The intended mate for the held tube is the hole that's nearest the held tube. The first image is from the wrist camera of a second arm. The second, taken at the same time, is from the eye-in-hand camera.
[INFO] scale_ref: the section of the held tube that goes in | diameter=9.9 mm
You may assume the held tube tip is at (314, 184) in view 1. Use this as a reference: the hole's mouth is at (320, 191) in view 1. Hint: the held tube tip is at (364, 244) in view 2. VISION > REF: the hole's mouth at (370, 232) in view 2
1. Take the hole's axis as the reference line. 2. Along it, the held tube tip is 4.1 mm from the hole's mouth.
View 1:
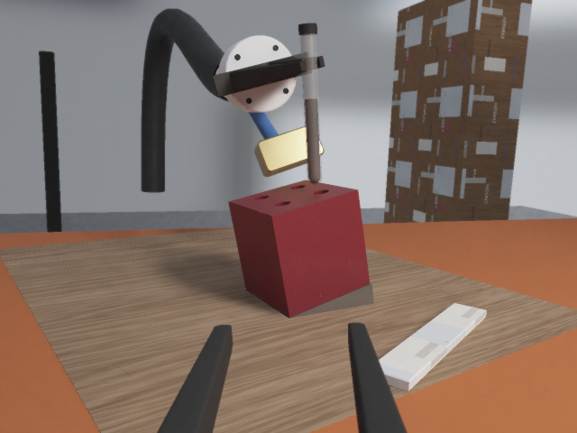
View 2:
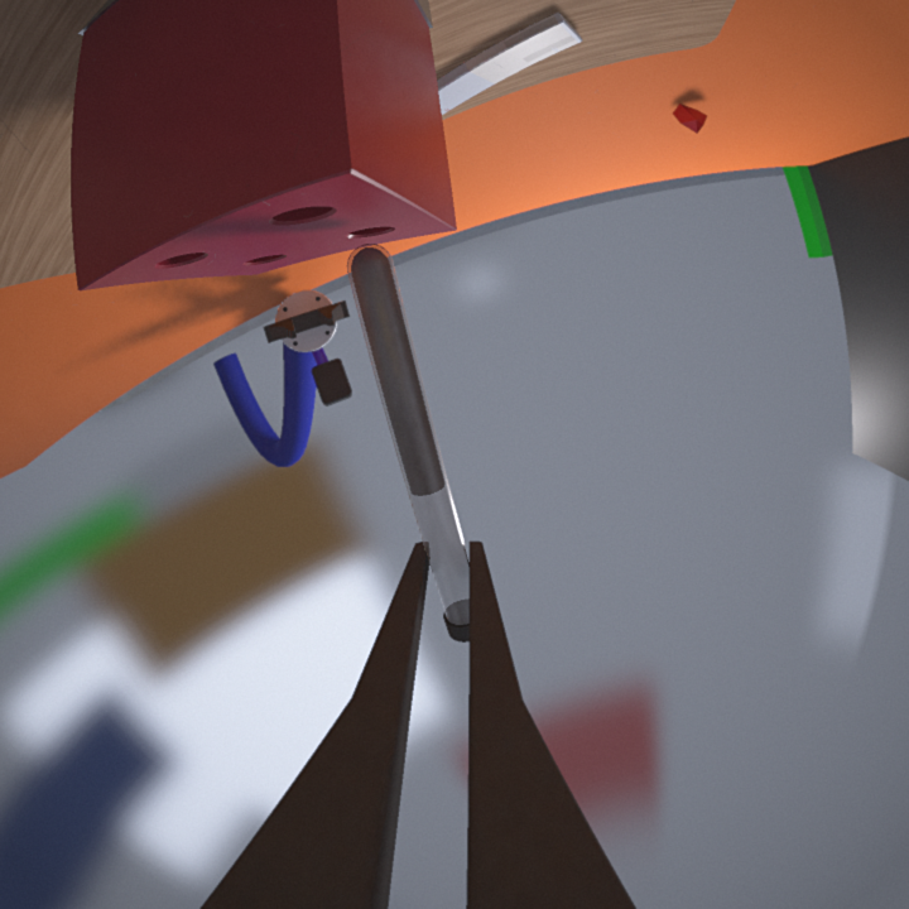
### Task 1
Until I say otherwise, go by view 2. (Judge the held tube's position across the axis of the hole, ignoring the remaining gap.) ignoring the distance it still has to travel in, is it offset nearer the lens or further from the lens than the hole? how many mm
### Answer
nearer the lens, 8.7 mm

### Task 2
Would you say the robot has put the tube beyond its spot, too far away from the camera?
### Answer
No

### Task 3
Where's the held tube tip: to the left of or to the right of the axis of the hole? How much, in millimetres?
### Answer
left, 1.6 mm

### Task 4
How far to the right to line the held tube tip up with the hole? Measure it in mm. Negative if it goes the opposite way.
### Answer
1.6

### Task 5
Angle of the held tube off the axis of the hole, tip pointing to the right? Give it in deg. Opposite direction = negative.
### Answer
-6

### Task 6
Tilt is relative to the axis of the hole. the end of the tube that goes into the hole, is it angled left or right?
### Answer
left
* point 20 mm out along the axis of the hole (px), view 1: (316, 162)
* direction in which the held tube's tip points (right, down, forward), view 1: [0.05, 0.96, 0.26]
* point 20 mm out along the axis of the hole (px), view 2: (381, 315)
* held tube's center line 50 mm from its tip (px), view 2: (420, 460)
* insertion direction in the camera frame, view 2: [-0.12, -0.93, -0.34]
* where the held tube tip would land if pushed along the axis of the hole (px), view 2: (362, 226)
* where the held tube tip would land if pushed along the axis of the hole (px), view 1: (315, 189)

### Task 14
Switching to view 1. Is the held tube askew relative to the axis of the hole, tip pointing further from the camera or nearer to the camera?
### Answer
nearer

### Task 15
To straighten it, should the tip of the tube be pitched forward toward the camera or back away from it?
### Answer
The tip should be pitched back away from the camera.

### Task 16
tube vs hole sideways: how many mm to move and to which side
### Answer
3.0 mm, right
